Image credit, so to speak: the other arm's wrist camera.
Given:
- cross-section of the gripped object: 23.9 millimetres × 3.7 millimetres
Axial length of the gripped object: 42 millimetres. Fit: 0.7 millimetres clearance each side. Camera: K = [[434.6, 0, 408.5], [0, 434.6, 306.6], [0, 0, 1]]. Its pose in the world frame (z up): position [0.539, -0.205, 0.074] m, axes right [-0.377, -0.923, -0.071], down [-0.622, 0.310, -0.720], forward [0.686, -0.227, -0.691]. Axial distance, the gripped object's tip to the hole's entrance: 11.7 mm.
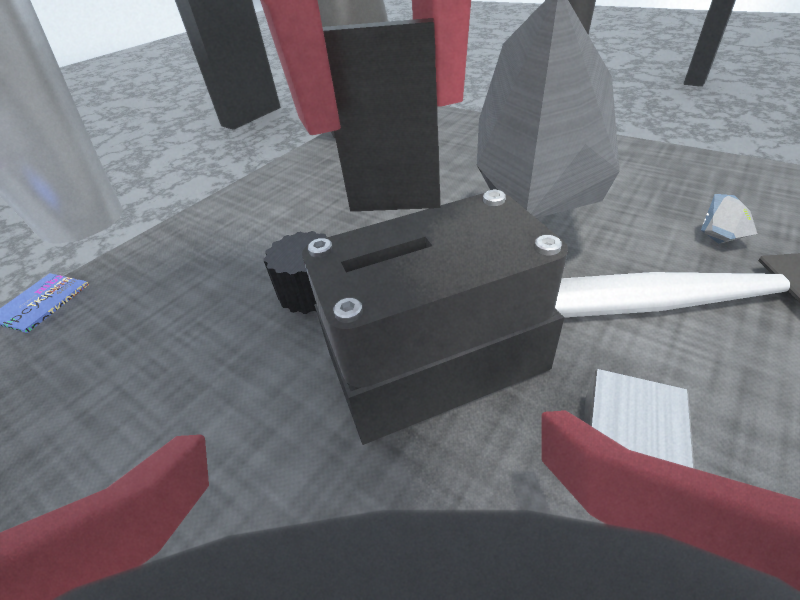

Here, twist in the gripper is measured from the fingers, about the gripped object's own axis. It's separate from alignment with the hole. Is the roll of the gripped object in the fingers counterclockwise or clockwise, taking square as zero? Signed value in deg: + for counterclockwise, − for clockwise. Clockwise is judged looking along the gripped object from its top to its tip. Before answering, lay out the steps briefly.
Across its tip, its midline runs from [351, 208] to [440, 204]
Square in the fingers, that would run from [352, 218] to [436, 194]
So it's rolled about 25° clockwise
So: -25
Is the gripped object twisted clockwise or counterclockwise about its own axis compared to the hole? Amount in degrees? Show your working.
Across its tip, its midline runs from [351, 208] to [440, 204]
Matched to the hole, that would run from [352, 218] to [436, 194]
So it's rolled about 25° clockwise
So: clockwise, 25°
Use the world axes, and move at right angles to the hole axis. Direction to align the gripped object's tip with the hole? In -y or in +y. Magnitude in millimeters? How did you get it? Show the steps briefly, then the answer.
Move right ≈ -3.7 mm, along [-0.29, -0.96, 0.00]
Move away from the camera ≈ -4.7 mm, along [0.96, -0.29, 0.00]
y: -3.7 × -0.96 + -4.7 × -0.29 = 4.9 mm
So: +y, 4.9 mm
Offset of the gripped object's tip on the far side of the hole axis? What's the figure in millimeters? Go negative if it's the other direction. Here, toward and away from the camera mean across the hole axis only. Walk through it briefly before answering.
Tip at [395, 206], hole at [387, 253]
Gap along the axis ≈ 11.7 mm
Pushed straight in, it lands at [399, 242]
Its miss has a component of 9.9 px away from the camera
Scale that way ≈ 2.11 px/mm
Offset = 9.9 / 2.11 = 4.7 mm
So: 4.7
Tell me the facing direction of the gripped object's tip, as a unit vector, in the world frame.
[0.01, -0.01, -1.00]
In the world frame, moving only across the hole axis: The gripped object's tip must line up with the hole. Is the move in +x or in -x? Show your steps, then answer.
Move right ≈ -3.7 mm, along [-0.29, -0.96, 0.00]
Move away from the camera ≈ -4.7 mm, along [0.96, -0.29, 0.00]
x: -3.7 × -0.29 + -4.7 × 0.96 = -3.4 mm
So: -x
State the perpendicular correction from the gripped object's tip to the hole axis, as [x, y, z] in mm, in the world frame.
[-3.4, 4.9, 0.0]
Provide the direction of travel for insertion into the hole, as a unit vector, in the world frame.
[0.00, 0.00, -1.00]
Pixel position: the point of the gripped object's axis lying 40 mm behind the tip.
[375, 33]
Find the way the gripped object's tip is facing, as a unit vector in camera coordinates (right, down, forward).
[0.08, 0.71, 0.70]
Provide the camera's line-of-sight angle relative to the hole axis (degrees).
54°
